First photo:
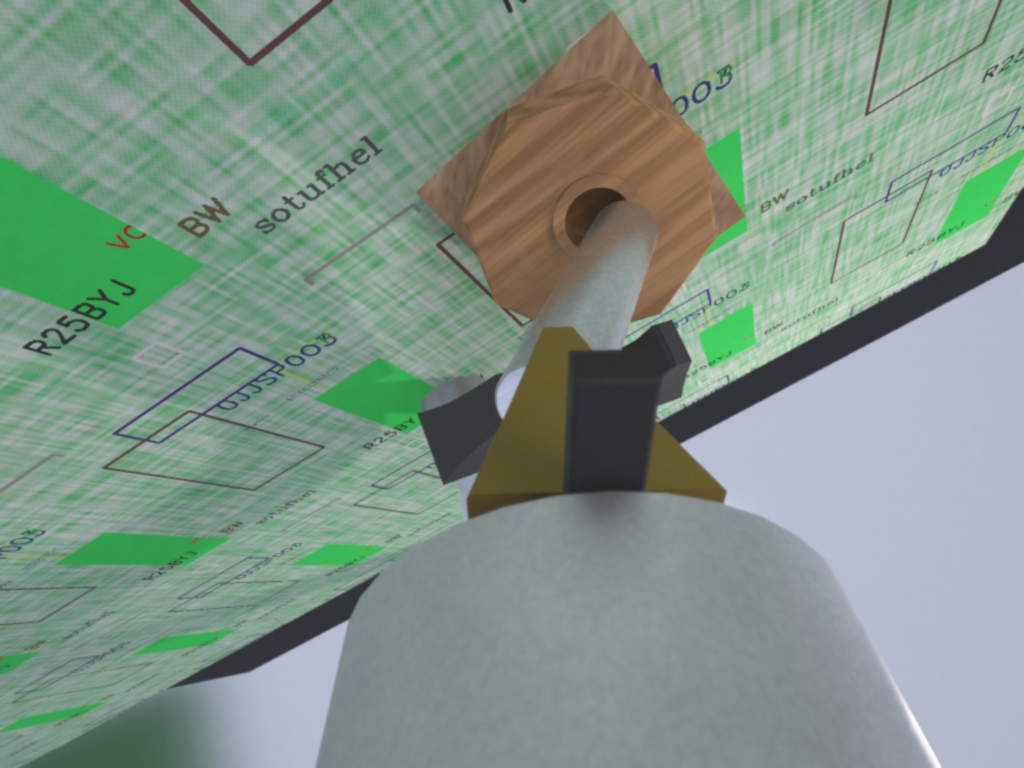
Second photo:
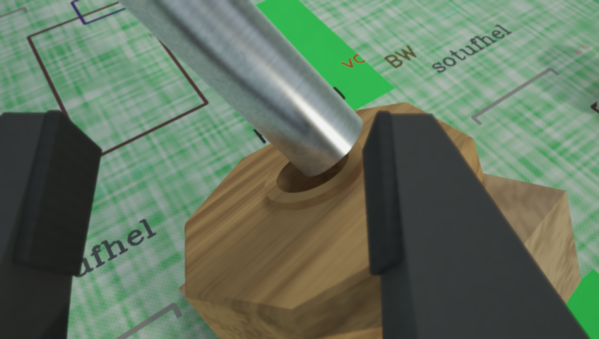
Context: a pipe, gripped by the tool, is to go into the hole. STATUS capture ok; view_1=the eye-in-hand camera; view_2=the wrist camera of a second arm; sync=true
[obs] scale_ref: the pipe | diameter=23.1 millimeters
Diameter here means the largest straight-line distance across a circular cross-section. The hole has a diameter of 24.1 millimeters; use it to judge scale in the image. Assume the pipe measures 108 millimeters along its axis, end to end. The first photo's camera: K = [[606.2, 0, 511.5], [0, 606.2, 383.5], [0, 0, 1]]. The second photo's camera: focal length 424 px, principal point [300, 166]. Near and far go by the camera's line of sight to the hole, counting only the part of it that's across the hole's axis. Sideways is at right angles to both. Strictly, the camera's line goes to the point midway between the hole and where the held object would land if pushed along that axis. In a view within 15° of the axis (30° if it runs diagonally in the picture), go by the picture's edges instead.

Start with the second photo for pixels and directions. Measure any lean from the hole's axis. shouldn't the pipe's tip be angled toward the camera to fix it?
no
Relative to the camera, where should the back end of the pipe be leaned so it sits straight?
Toward the camera
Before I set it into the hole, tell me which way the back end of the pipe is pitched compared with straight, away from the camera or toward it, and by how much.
Away from the camera by 5°
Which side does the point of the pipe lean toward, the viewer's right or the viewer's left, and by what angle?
The viewer's right, 18°
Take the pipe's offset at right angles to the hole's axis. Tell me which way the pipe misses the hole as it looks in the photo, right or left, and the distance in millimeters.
Right, 8.1 millimeters
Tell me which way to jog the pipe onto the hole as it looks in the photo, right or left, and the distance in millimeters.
Left, 8.1 millimeters
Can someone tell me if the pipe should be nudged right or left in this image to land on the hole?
It should be nudged left.
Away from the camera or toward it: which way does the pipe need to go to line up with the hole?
away
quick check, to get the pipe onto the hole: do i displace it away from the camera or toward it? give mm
away from the camera, 4.2 mm
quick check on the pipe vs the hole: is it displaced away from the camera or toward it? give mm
toward the camera, 4.2 mm
